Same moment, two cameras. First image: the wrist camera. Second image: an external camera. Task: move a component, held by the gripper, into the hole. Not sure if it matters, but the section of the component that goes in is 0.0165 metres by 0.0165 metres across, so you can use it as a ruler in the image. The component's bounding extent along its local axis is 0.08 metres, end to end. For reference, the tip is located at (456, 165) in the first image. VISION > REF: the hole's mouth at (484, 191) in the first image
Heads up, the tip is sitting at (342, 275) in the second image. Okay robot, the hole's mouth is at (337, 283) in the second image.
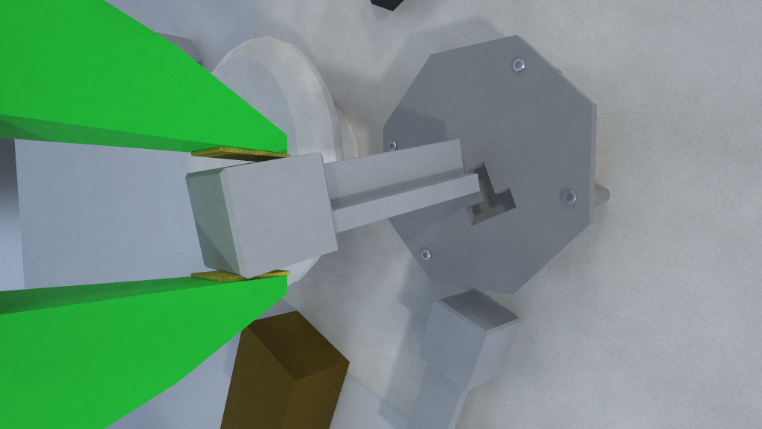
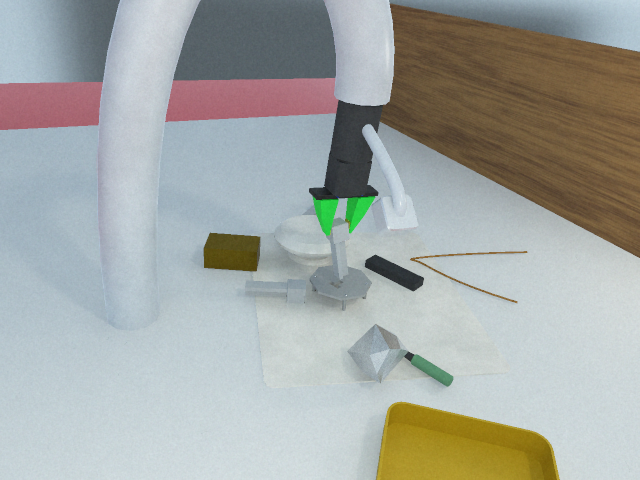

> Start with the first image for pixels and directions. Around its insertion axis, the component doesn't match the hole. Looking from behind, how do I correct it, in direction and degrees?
Counter-clockwise by 20°
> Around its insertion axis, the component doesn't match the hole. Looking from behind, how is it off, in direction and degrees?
Clockwise by 20°
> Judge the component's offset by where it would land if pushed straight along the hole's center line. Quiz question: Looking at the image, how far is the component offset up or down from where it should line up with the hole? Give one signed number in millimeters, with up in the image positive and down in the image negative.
+8 mm
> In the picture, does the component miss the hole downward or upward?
It misses upward in the picture.
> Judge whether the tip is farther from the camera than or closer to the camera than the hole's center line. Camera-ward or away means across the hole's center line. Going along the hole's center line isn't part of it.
Farther
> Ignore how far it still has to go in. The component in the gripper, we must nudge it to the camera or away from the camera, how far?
To the camera, 5 mm.
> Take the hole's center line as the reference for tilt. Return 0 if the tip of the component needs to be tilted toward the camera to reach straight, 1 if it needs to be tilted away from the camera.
1
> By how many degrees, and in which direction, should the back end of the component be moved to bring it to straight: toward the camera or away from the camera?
6°, toward the camera
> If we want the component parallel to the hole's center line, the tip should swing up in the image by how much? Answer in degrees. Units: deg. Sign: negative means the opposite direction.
-10
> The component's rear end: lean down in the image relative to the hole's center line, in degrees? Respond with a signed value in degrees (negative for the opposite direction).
+10
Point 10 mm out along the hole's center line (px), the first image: (466, 191)
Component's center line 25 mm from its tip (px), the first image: (397, 179)
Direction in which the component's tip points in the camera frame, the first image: [0.76, -0.22, 0.61]
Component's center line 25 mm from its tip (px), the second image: (340, 259)
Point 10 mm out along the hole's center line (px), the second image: (338, 277)
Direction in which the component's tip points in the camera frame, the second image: [0.12, 0.88, 0.45]
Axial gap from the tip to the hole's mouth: 9 mm
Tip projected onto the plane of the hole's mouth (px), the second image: (341, 280)
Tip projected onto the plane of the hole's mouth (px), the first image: (472, 166)
